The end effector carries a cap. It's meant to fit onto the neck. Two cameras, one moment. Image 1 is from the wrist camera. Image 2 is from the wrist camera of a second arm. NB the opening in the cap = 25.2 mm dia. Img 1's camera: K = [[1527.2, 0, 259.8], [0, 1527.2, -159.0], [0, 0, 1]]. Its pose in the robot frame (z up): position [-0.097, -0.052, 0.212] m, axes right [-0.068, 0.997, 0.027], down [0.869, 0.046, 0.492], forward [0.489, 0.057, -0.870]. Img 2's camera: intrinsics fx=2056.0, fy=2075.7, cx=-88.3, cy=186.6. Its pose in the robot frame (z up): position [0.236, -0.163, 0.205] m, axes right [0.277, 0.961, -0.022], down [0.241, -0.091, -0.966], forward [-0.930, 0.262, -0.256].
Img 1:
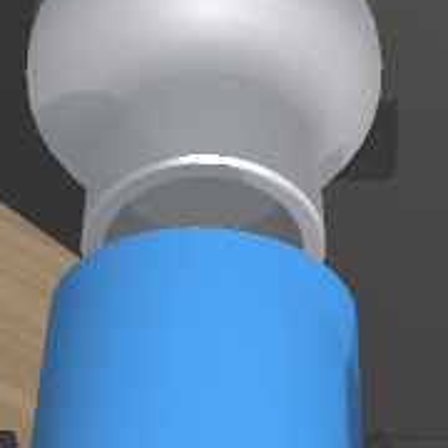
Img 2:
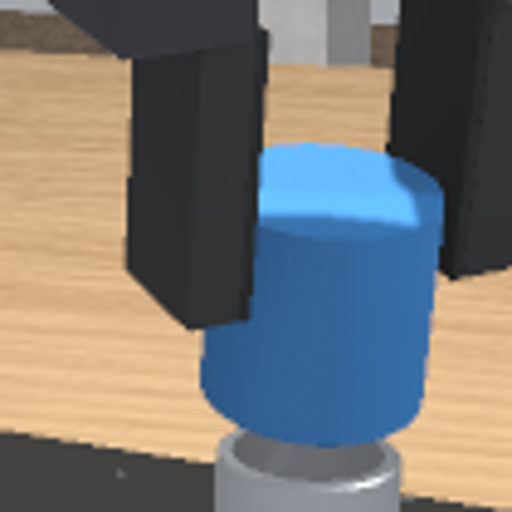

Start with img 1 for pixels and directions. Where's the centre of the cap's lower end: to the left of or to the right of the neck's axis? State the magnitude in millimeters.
0.0 mm

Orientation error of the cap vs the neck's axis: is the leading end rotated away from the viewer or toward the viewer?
Toward

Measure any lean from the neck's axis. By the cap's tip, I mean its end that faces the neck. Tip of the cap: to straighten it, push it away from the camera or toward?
Away

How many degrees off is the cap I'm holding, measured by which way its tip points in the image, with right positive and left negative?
2°
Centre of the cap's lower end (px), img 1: (203, 319)
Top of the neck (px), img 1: (203, 252)
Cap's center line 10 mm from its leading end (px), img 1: (198, 419)
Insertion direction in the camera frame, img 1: [-0.03, -0.49, 0.87]
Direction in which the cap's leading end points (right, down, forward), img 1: [0.01, -0.63, 0.78]
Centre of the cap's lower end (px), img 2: (310, 389)
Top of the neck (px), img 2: (308, 451)
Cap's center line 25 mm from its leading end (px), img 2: (325, 212)
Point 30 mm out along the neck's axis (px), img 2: (314, 227)
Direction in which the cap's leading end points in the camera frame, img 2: [0.01, 0.91, 0.41]
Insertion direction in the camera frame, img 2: [0.02, 0.97, 0.26]
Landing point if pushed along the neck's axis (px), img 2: (308, 451)
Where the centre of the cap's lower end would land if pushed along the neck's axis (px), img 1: (203, 252)
